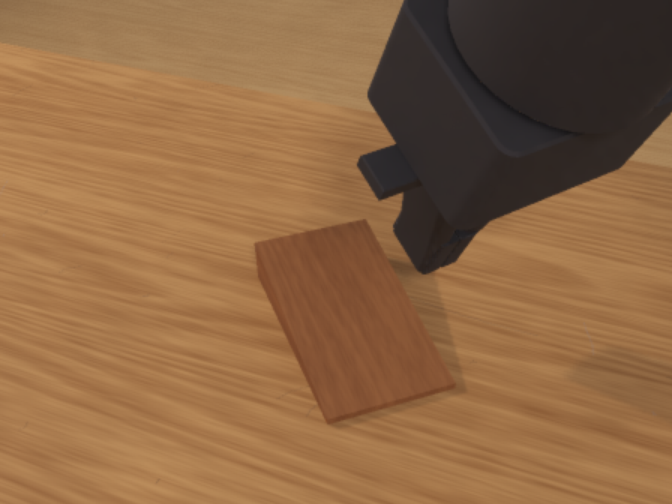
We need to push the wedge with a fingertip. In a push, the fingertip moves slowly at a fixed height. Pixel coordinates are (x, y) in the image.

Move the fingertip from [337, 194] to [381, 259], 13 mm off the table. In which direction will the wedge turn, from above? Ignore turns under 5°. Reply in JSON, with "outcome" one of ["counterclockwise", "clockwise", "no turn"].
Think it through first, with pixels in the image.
In the image, it goes mostly down.
The center of mass is at [338, 299]. Projected to the push's height, it's at [338, 289].
The push's line passes right of the center of mass.
Pushing down, right of the center of mass, turns it clockwise.
Answer: {"outcome": "clockwise"}
